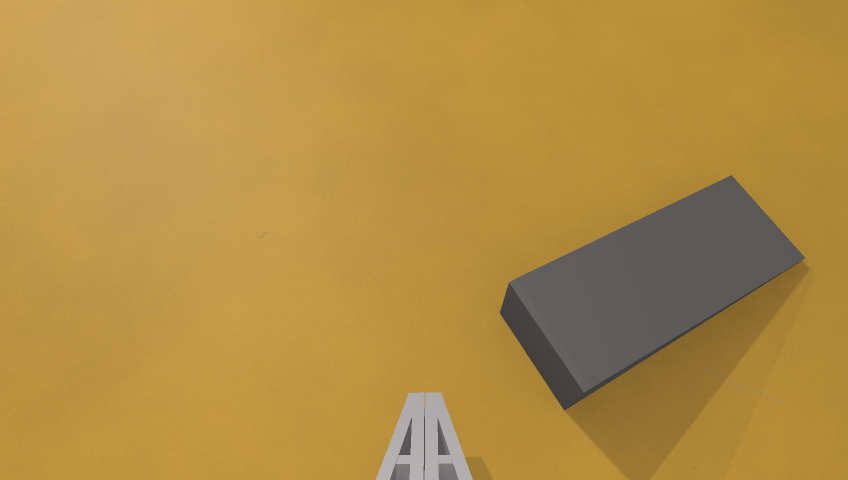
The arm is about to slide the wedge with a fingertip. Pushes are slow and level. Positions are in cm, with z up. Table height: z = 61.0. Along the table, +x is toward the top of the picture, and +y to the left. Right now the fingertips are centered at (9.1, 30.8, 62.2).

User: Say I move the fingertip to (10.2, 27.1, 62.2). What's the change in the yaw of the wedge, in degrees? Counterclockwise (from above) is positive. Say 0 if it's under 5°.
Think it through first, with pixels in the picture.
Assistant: The push goes from (425, 415) to (580, 368).
In the picture, it goes mostly right.
The center of mass is at (629, 295). Projected to the push's height, it's at (633, 290).
The push's line passes below the center of mass.
Pushing right, below the center of mass, turns it counterclockwise.
Answer: 7

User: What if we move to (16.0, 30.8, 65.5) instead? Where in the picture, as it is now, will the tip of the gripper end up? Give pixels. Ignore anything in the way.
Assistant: (423, 80)

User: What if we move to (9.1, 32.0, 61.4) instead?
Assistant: (375, 421)

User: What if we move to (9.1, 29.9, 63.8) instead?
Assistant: (467, 403)
